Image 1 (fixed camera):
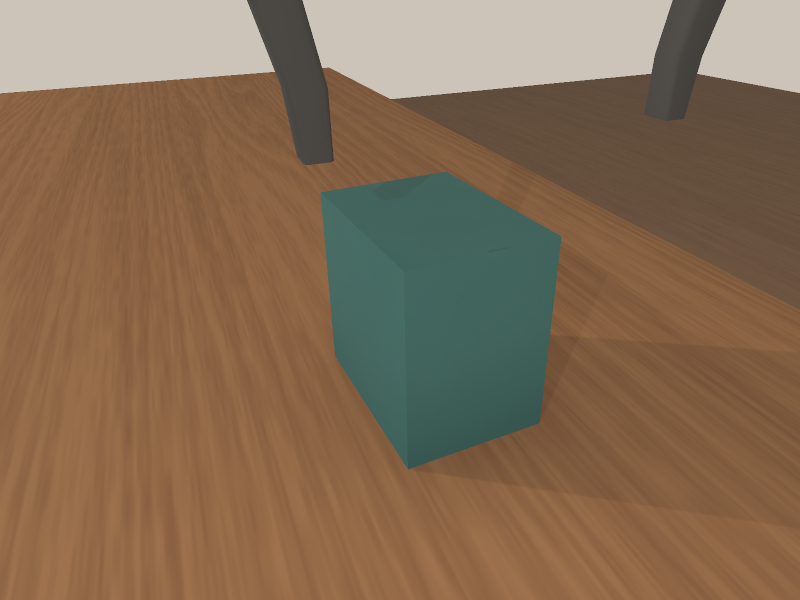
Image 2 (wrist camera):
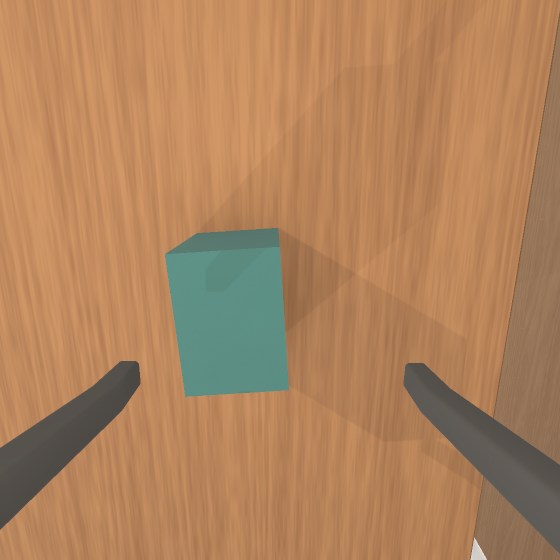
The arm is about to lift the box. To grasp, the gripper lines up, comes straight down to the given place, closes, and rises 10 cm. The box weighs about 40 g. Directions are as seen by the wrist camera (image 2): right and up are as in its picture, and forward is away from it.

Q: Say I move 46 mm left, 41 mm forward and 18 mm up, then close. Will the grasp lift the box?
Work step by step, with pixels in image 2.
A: Open fingertips: [73, 311] and [275, 313]
Their height above the table: 37 mm
Way in: a finger hits the box at [286, 344].
Answer: No

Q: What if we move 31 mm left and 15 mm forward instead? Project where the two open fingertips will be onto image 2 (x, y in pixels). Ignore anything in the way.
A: [73, 363] and [311, 365]

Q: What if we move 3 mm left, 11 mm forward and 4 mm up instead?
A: [141, 356] and [386, 357]

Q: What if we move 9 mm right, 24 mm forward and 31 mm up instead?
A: [182, 284] and [406, 286]

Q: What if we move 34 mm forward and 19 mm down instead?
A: [168, 396] and [378, 397]
